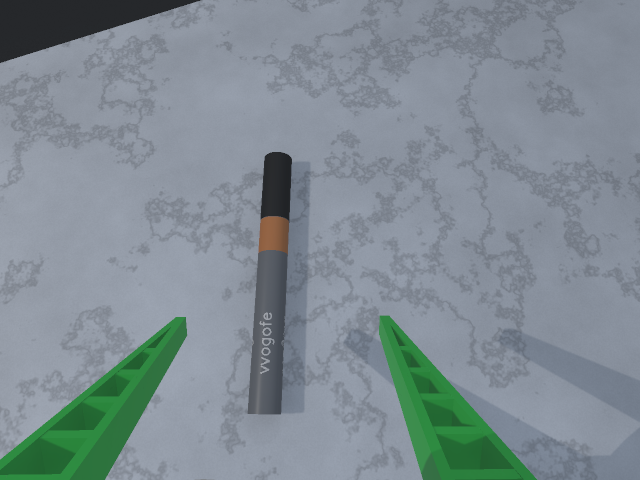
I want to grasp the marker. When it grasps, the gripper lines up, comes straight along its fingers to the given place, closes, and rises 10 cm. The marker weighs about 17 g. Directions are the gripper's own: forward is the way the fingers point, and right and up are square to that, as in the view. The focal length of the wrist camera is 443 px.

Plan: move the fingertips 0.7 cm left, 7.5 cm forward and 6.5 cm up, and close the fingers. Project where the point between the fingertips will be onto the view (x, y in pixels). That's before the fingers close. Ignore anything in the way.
(276, 141)

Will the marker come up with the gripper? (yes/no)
no

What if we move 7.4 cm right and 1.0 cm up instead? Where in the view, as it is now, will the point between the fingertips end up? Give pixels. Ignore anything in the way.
(483, 298)

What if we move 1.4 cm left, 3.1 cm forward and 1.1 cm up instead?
(255, 271)
